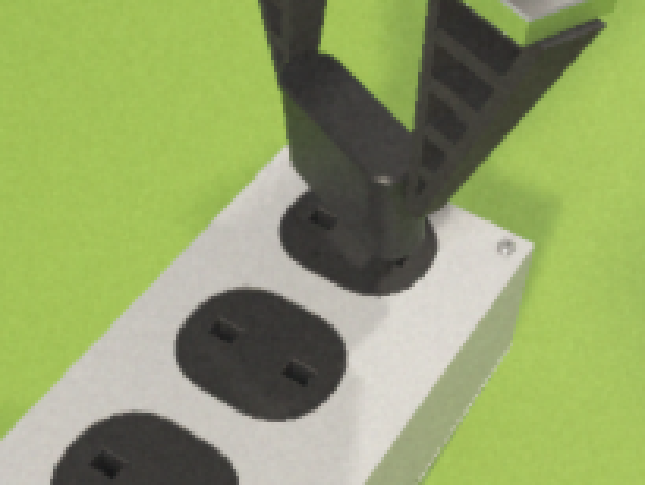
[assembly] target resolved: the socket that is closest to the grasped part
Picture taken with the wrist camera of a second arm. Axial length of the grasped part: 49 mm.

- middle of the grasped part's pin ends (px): (358, 232)
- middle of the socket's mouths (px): (358, 236)
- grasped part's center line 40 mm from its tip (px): (352, 137)
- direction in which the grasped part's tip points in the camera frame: [0.04, 0.56, 0.83]
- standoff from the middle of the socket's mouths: 1.9 mm
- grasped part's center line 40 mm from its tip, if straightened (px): (364, 123)
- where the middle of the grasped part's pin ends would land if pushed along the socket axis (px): (357, 236)
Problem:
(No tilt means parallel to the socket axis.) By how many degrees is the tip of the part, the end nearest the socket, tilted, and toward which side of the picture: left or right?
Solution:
4° to the right
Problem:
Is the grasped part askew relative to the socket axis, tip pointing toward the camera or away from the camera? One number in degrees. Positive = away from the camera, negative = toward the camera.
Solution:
7
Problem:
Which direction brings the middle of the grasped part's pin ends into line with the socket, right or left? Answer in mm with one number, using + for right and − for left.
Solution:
0.1
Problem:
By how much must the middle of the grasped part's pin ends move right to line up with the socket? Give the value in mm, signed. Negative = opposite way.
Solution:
0.1
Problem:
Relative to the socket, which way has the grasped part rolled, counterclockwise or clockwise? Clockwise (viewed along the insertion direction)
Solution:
clockwise
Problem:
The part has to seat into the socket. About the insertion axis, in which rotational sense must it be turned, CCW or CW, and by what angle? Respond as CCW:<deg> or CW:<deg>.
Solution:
CCW:21
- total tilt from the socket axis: 8°
